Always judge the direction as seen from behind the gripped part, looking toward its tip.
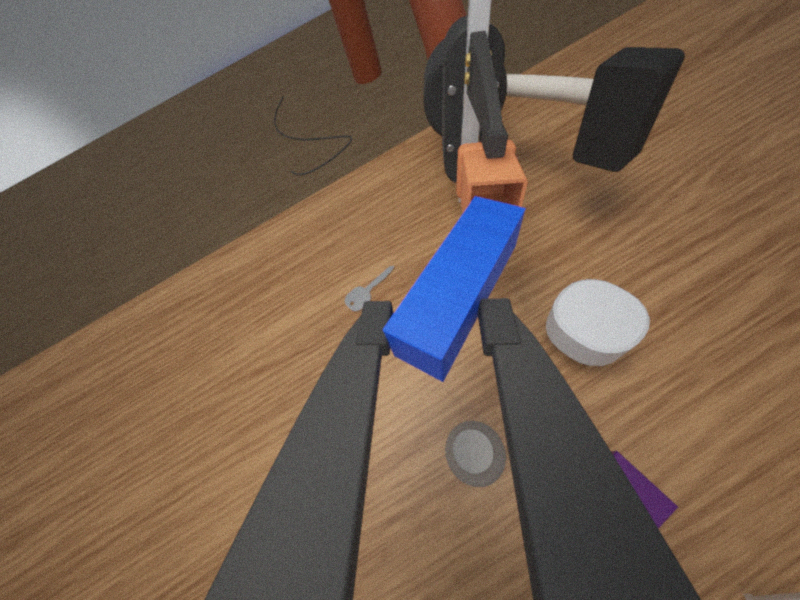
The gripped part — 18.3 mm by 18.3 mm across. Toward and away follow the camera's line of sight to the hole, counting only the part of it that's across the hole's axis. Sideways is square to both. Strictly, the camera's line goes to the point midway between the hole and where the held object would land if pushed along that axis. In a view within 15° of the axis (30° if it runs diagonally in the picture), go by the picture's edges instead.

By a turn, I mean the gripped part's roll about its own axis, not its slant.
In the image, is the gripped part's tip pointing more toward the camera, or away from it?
away

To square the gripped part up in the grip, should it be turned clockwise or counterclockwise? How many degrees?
clockwise, 2.3°
